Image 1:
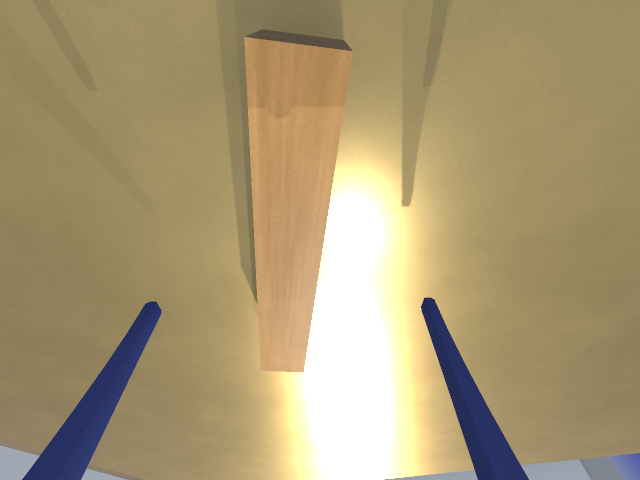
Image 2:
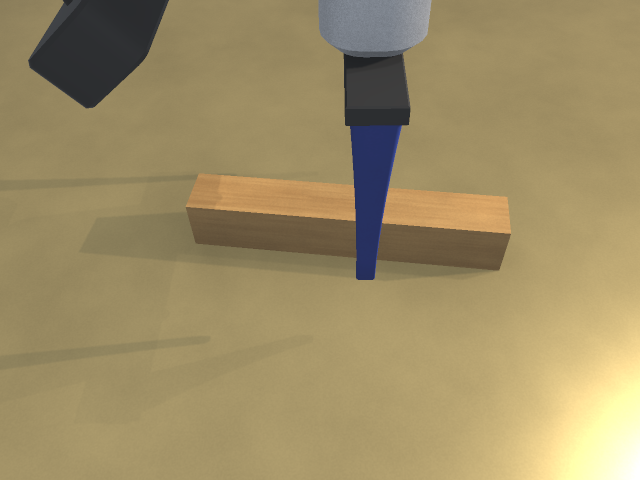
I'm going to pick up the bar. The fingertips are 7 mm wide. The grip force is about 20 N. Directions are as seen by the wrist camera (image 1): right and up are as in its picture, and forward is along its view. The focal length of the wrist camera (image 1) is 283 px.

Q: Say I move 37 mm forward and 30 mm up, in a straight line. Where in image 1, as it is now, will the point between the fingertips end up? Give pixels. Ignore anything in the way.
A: (297, 222)

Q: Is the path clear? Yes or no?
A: No
